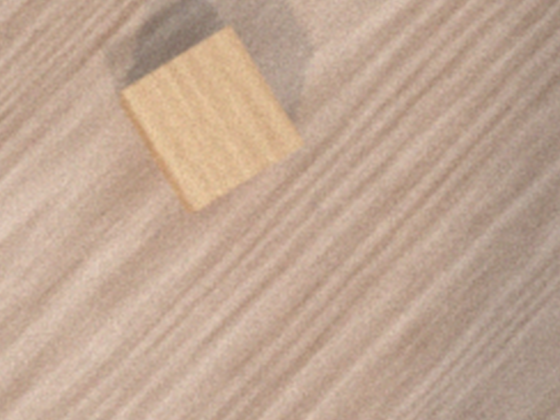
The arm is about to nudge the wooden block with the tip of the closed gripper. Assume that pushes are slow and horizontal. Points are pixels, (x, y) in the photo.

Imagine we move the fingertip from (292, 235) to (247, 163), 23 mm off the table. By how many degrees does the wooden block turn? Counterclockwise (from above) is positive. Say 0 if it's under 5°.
0
